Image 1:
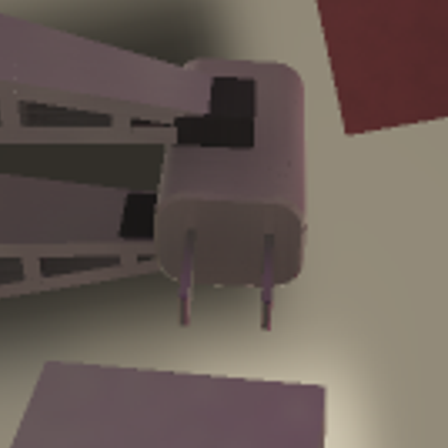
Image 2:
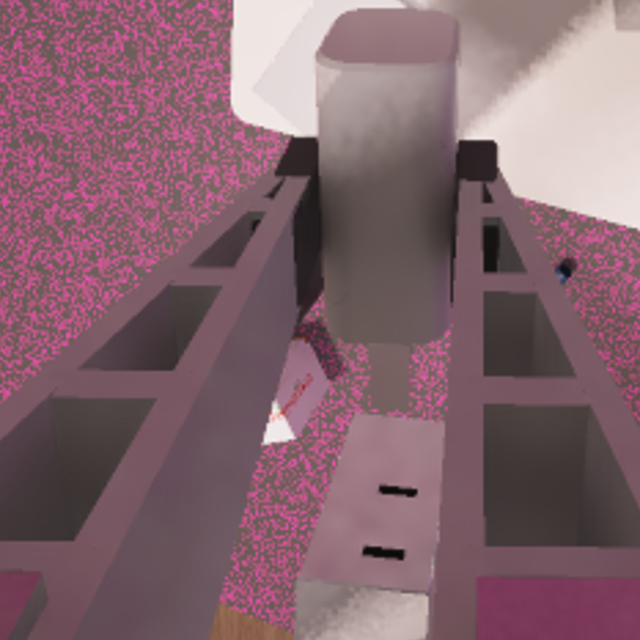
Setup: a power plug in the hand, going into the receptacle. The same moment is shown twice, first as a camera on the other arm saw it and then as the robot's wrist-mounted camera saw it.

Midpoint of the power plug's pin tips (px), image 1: [225, 314]
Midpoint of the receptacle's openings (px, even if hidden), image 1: [145, 406]
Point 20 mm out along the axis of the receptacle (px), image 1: [175, 306]
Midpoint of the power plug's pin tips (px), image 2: [394, 379]
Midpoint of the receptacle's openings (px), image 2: [391, 520]
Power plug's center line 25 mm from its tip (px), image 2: [393, 253]
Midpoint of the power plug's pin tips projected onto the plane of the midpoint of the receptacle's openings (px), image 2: [387, 485]
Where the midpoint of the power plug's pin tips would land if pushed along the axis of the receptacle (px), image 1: [198, 420]

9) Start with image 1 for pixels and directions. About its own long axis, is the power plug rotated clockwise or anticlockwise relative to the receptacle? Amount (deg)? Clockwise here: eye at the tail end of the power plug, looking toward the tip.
4.5° anticlockwise

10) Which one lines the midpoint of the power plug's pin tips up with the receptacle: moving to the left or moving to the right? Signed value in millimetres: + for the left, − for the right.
8

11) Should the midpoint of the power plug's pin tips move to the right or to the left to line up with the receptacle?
Left

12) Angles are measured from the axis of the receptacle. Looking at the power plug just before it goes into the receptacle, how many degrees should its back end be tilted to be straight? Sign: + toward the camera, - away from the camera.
+3.9°

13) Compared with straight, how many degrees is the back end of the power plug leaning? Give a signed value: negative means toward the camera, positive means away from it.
+3.9°

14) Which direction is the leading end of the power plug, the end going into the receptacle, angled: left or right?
right

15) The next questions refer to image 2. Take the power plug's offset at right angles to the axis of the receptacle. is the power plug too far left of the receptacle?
yes

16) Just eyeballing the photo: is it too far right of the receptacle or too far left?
It's too far left.
